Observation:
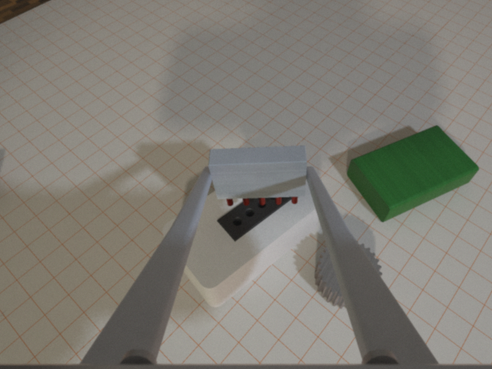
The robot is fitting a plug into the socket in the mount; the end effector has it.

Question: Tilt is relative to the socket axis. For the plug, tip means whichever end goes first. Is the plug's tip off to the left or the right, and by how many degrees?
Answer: The right, 4°

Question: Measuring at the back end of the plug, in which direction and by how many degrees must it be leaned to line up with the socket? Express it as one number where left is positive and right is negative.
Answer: -4°

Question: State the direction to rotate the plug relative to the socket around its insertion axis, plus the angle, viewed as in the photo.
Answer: counterclockwise, 40°

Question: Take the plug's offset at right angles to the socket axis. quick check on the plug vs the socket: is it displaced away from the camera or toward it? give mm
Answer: toward the camera, 3.6 mm

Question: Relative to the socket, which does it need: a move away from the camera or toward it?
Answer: away

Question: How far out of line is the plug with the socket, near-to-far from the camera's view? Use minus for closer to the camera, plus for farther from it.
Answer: -3.6 mm
